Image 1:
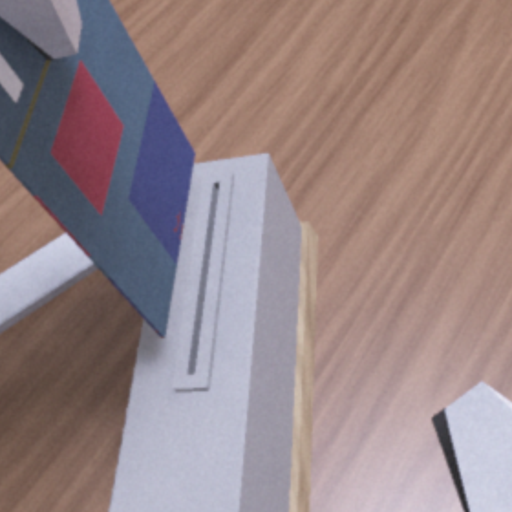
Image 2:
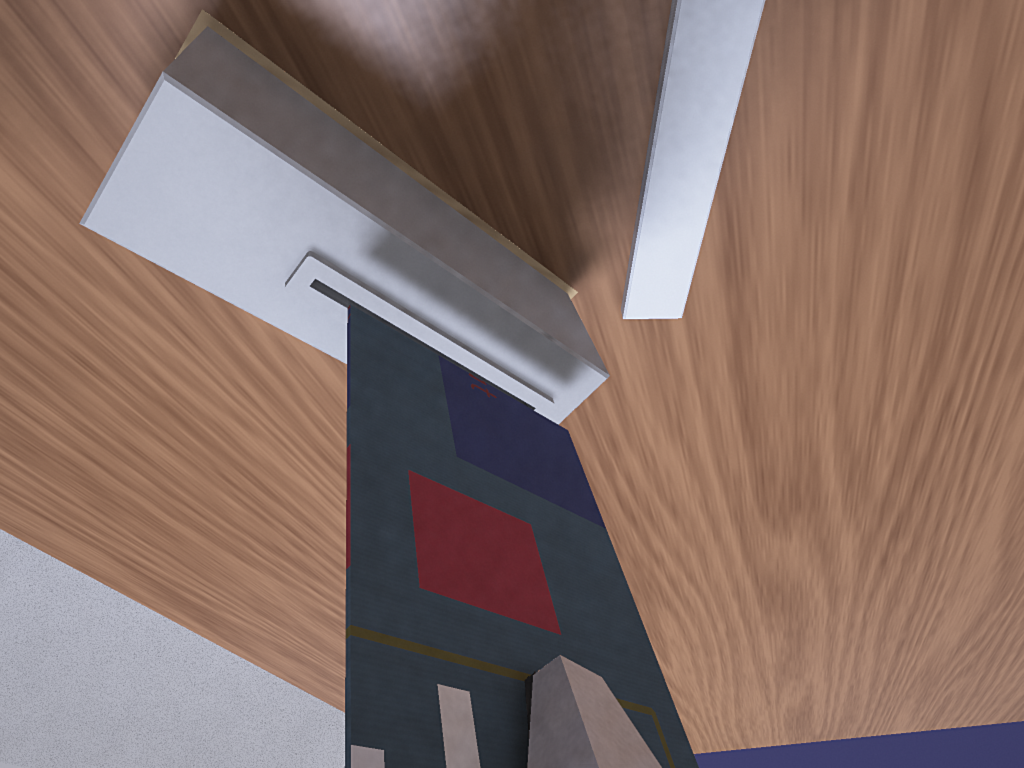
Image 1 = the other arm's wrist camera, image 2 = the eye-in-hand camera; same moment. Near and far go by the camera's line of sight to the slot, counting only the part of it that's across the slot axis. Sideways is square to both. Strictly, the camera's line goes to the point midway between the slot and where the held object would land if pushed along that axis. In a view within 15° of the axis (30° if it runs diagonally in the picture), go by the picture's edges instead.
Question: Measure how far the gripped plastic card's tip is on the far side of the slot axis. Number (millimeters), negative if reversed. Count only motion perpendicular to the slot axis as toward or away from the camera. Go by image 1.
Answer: +6.0

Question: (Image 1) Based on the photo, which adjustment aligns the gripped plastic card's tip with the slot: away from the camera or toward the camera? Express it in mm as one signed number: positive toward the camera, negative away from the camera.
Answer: +6.0

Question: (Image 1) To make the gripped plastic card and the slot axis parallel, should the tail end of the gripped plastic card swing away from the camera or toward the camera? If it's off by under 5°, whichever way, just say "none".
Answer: none
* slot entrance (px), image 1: [204, 269]
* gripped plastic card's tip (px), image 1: [180, 238]
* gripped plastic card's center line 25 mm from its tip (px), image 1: [137, 175]
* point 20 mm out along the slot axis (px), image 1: [173, 225]
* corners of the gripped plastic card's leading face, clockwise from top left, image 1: [192, 158], [195, 157], [166, 333], [162, 333]
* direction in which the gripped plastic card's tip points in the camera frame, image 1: [0.29, 0.57, 0.77]
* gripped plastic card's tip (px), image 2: [470, 375]
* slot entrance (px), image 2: [434, 353]
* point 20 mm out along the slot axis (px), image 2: [445, 418]
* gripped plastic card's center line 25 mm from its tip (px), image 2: [491, 467]
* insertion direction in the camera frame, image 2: [-0.19, -0.60, 0.77]
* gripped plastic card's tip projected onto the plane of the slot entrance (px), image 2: [464, 351]
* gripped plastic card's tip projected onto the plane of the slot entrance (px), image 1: [192, 255]

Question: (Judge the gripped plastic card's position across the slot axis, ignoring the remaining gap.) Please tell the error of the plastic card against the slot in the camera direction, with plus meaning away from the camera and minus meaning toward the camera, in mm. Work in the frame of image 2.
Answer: +0.8 mm

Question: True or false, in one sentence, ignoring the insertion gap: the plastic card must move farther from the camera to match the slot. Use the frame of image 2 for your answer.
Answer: False, it must not move farther from the camera.

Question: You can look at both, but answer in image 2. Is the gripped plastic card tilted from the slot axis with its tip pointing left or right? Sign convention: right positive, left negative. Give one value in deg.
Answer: 0
